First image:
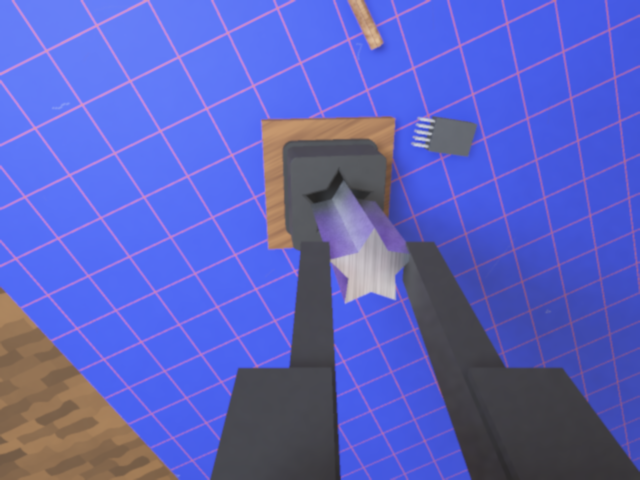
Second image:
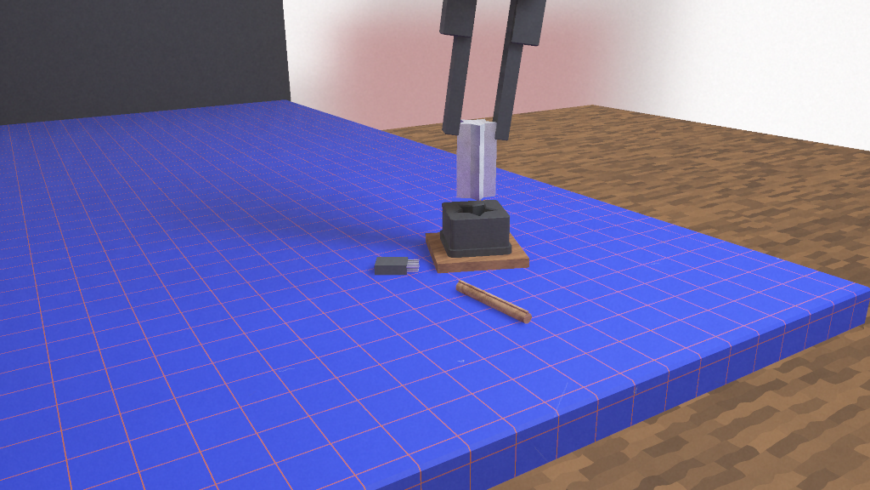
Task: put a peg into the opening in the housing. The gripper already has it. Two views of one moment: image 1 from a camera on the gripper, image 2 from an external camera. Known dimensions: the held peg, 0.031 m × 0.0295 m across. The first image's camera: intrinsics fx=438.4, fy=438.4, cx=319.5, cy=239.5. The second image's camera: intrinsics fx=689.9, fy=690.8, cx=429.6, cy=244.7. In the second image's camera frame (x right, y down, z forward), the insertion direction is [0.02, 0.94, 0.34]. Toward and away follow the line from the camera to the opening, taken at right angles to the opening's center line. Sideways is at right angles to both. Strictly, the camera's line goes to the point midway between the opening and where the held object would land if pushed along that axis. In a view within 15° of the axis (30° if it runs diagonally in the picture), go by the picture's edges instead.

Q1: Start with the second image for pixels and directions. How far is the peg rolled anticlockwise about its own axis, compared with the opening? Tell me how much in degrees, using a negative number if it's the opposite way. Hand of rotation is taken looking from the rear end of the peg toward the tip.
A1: 0.0
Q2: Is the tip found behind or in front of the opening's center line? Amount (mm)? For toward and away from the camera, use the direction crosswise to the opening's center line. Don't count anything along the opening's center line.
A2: 0.3 mm behind
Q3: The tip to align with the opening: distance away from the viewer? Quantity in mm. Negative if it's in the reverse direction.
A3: -0.3
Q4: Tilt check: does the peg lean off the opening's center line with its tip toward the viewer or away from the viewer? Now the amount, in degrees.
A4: 0.1 degrees toward
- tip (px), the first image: (342, 213)
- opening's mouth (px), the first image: (338, 204)
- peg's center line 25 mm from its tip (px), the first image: (353, 233)
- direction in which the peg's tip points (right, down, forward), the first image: [-0.13, -0.40, 0.90]
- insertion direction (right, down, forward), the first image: [-0.14, -0.40, 0.90]
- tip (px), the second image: (474, 195)
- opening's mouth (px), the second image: (474, 209)
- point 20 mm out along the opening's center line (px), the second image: (475, 184)
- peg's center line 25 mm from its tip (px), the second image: (475, 164)
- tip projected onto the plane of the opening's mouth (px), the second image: (474, 209)
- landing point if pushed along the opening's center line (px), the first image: (338, 205)
